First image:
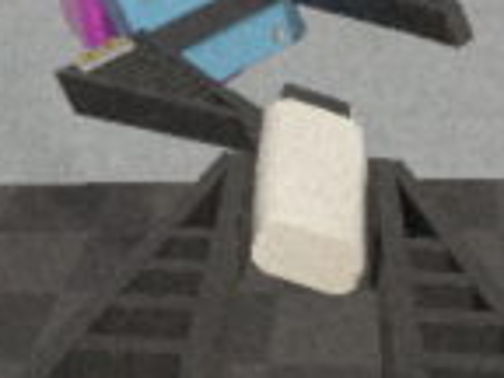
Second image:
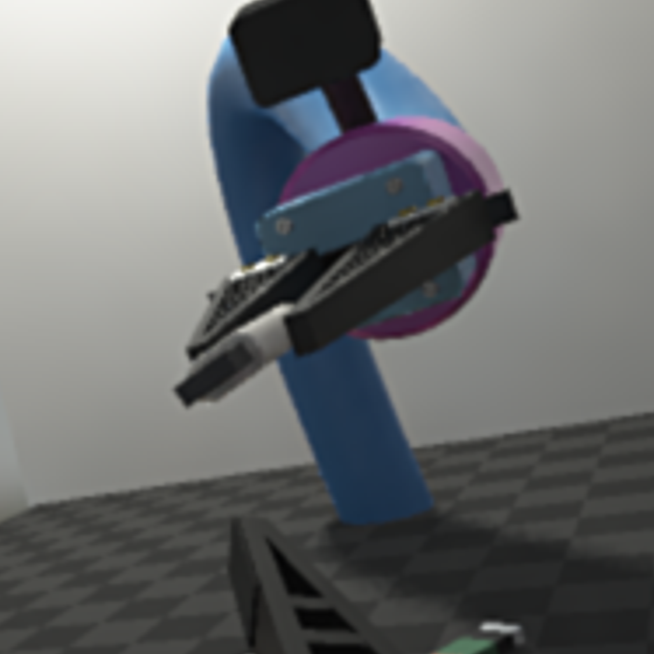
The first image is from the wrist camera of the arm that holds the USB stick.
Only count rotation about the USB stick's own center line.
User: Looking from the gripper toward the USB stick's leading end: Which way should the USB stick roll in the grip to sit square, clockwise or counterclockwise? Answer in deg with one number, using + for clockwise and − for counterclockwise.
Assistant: -18
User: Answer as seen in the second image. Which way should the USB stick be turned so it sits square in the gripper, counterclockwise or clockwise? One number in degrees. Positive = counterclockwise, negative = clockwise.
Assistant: -18
